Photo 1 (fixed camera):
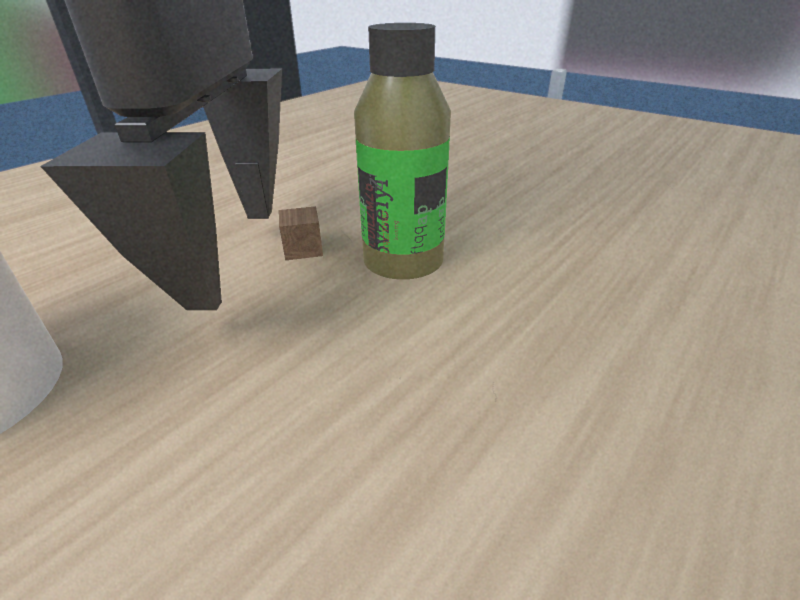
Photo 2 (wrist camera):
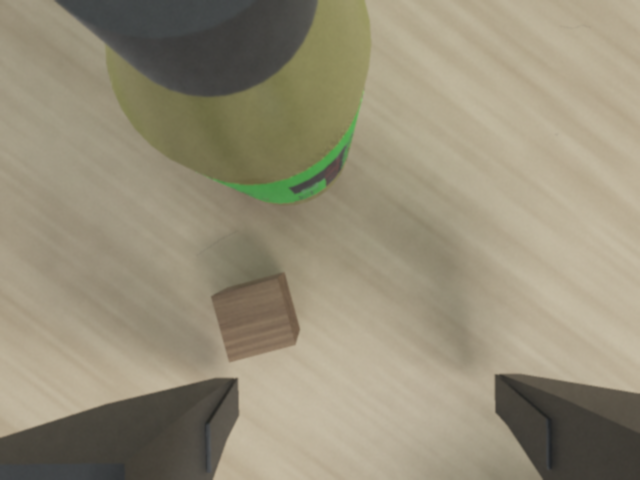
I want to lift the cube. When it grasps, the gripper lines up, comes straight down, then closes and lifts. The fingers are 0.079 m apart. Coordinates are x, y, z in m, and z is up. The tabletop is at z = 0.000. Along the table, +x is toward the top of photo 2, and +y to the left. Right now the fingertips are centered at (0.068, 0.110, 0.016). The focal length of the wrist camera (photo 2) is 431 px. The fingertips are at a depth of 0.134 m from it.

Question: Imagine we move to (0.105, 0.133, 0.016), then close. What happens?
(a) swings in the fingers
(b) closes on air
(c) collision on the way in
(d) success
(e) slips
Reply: d
